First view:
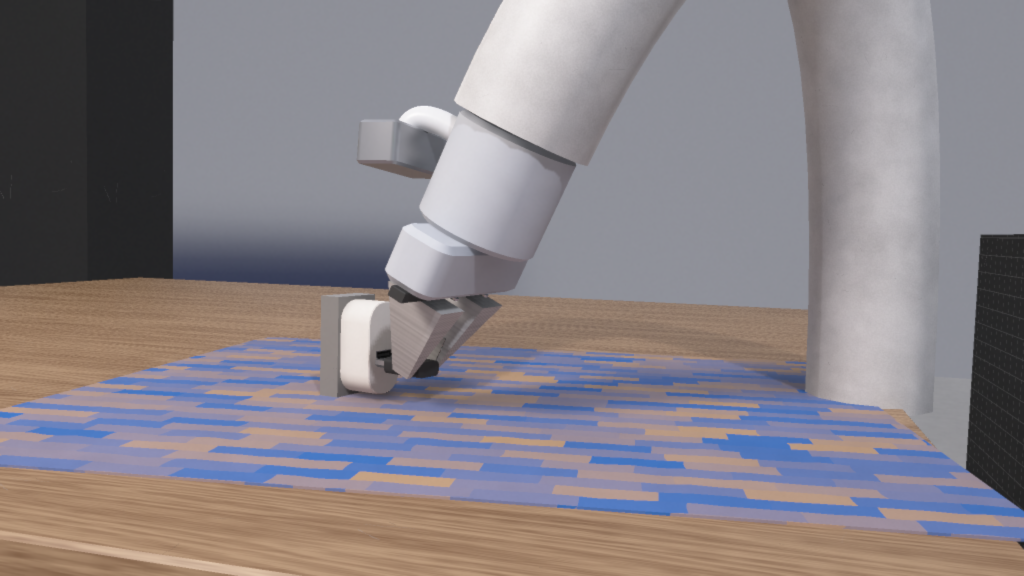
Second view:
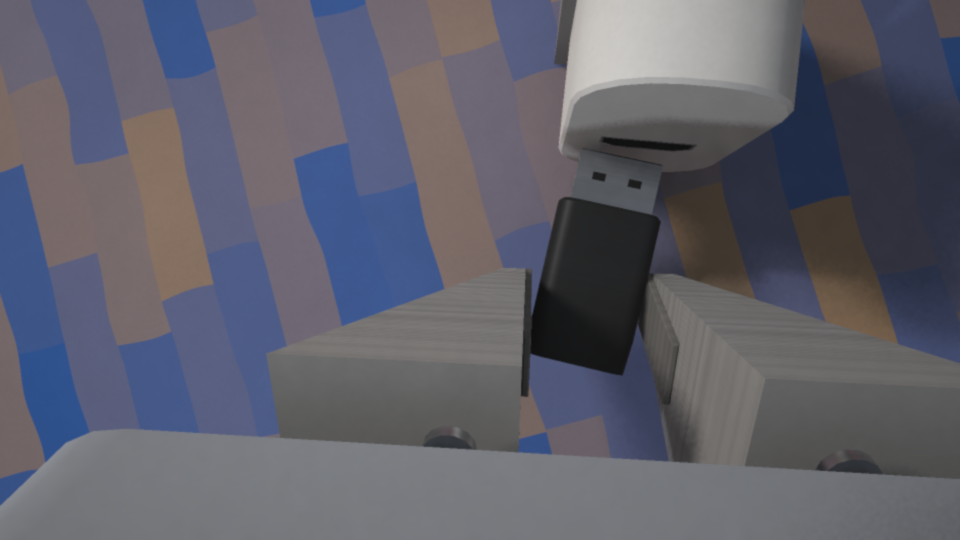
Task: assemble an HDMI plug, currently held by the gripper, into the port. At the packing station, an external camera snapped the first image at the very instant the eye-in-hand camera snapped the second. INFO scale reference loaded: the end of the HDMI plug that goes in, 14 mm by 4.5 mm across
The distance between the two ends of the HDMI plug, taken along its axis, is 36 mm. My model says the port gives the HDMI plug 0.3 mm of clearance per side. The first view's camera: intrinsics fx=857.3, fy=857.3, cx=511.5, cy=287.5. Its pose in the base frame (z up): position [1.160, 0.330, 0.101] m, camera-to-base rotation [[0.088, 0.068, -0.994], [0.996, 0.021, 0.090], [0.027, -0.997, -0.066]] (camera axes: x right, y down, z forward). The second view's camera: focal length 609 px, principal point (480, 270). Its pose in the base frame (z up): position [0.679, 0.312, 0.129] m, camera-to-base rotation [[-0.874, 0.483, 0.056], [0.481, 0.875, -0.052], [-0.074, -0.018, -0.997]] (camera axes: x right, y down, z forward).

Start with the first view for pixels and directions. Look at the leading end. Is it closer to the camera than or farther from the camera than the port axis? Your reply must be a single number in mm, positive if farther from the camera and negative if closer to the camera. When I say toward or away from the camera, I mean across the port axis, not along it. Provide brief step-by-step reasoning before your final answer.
The first view: leading end at (383, 362), port at (384, 354)
The second view: leading end at (620, 158), port at (645, 144)
Let g be the gap along the axis, d the offset away from the first view's camera, and s the offset downward in the first view
s ≈ 4.3 mm
In the first view it looks -0.1 mm out along the axis: 0.79 g + 0.61 d = -0.1
In the second view it looks -4.0 mm across the axis (right is positive): 0.94 d - 0.35 s = -4.0
Solving: g = 1.9 mm, d = -2.7 mm
Answer: -2.7
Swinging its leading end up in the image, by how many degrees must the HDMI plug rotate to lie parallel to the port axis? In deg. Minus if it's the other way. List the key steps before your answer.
Leading end at (383, 362)
30 mm back along its center line: (420, 368)
If it were straight, that would be at (424, 367)
The difference has a component of 1.3 px down in the image
At about 1.76 px/mm, that's 1.3 / 1.76 = 0.7 mm
Its back end leans asin(0.7 / 30) = 1° that way, so its leading end points up in the image
Answer: -1
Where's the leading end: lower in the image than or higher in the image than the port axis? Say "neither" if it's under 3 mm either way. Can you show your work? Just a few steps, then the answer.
Leading end at (383, 362), port at (384, 354)
Gap along the axis ≈ 1.9 mm
Pushed straight in, it lands at (380, 361)
Its miss has a component of 7.3 px down in the image
Scale that way ≈ 1.7 px/mm
Offset = 7.3 / 1.7 = 4.3 mm
Answer: Lower
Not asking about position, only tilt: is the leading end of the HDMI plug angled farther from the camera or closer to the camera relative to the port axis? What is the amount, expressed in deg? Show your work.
If it were straight, the HDMI plug would be seen about 52° from end-on
It's seen about 46° from end-on
Its back end leans 52 - 46 = 6° closer to the camera, so its leading end points farther from the camera
Answer: Farther, 6°
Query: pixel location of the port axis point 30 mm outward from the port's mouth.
(425, 359)
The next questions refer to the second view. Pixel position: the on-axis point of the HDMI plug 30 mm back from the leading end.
(581, 326)
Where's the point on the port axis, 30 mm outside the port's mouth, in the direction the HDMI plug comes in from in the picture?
(627, 322)
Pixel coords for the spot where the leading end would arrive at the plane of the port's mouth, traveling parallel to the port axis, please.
(621, 147)
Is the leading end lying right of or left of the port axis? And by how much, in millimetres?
Left, 3.9 mm
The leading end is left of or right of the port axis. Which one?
Left
